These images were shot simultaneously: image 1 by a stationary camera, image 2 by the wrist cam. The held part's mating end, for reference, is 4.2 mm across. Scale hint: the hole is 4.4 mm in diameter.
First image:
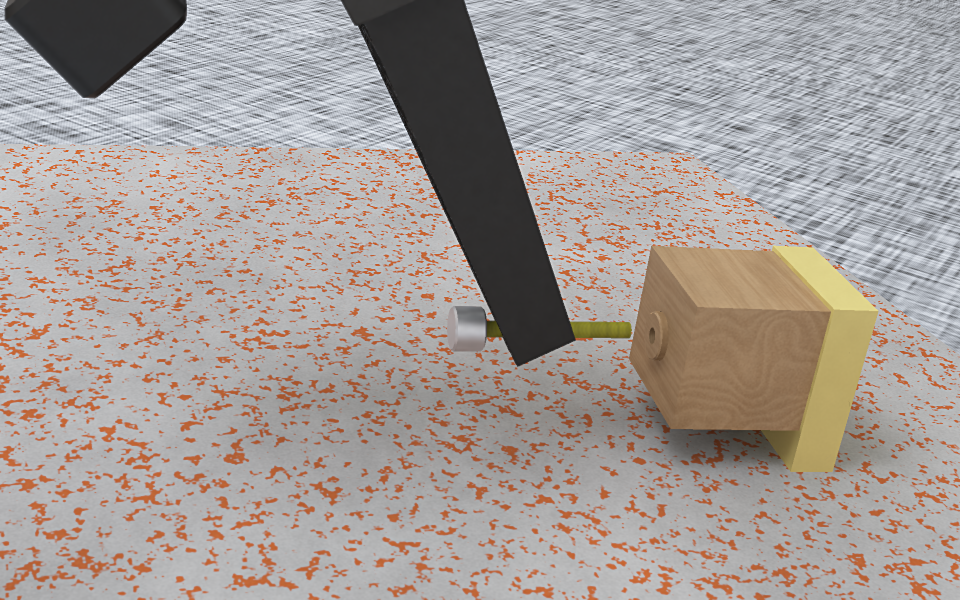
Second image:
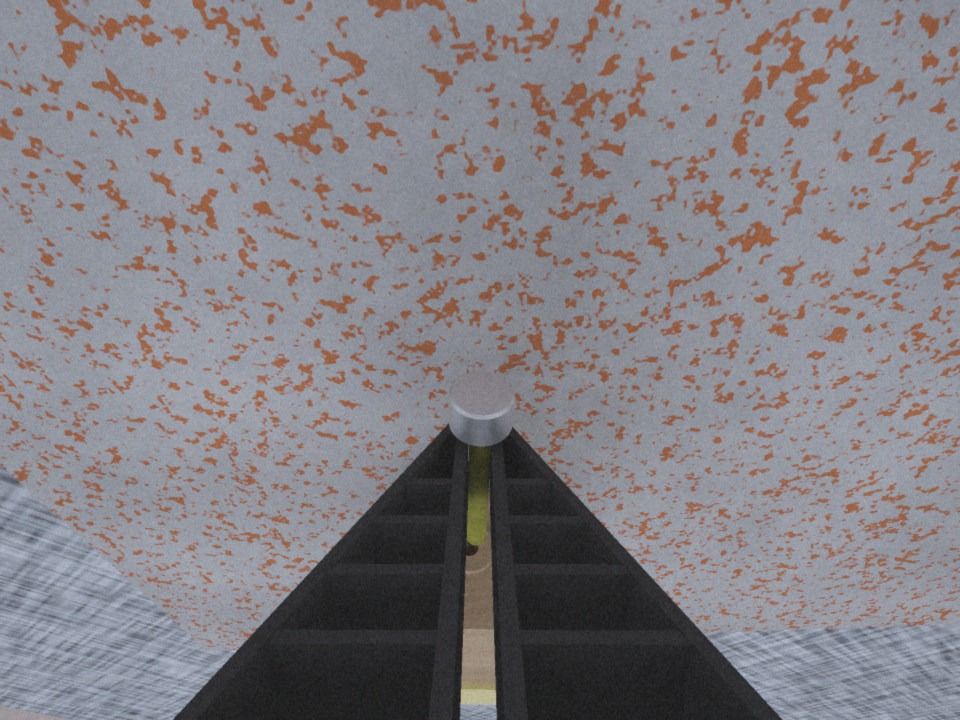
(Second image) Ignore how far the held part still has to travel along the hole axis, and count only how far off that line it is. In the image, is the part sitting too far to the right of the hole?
Yes
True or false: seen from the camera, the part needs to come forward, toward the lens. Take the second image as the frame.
False
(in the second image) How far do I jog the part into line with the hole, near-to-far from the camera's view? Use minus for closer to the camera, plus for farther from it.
+0.7 mm
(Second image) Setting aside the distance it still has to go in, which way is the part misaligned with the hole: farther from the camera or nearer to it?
Nearer
